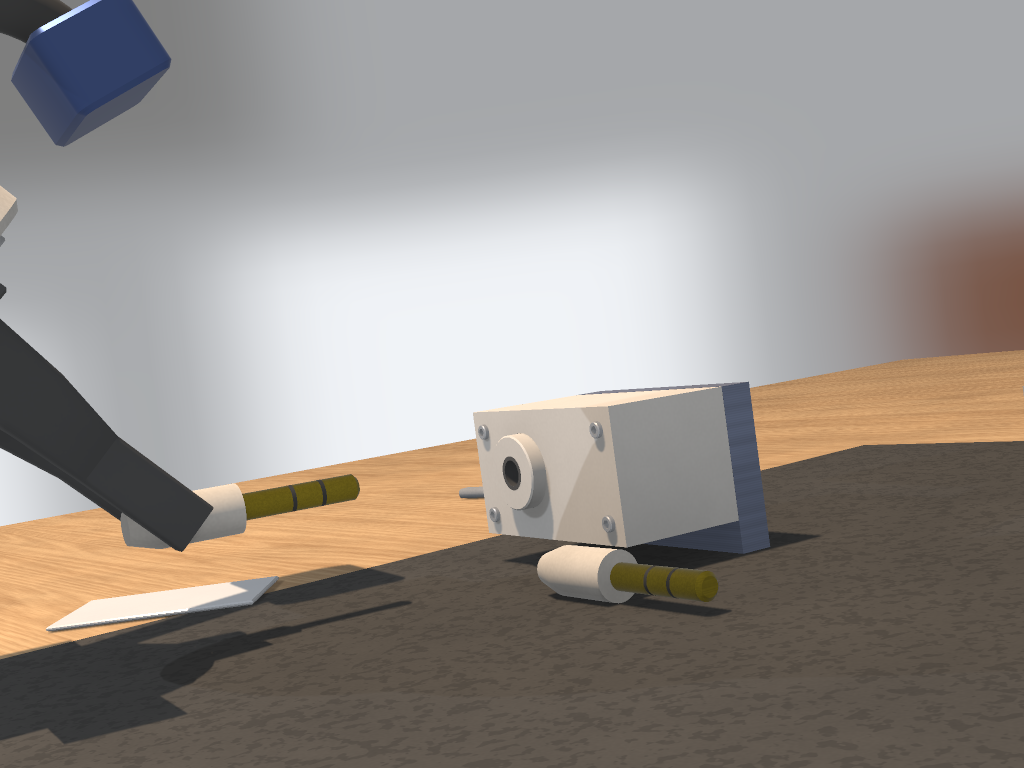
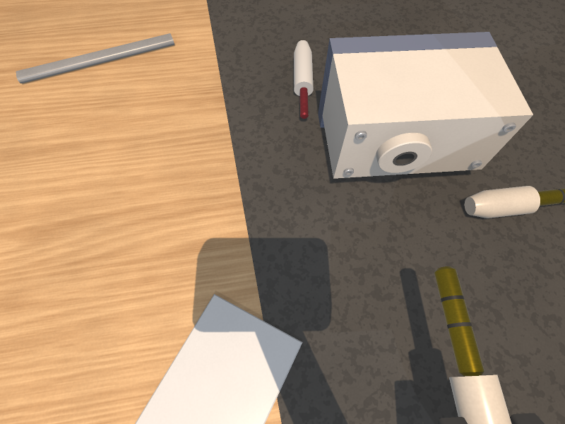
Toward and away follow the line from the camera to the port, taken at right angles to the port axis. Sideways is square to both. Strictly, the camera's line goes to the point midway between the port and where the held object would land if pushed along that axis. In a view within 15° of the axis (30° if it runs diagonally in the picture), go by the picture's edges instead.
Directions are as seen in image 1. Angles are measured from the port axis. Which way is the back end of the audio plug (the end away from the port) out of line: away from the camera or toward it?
Away from the camera
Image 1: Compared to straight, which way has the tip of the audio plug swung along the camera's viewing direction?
Toward the camera
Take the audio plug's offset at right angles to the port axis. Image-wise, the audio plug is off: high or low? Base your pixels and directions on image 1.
High
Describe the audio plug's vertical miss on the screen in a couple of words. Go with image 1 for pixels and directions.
Too far up
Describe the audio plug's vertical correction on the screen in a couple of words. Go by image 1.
Move it down
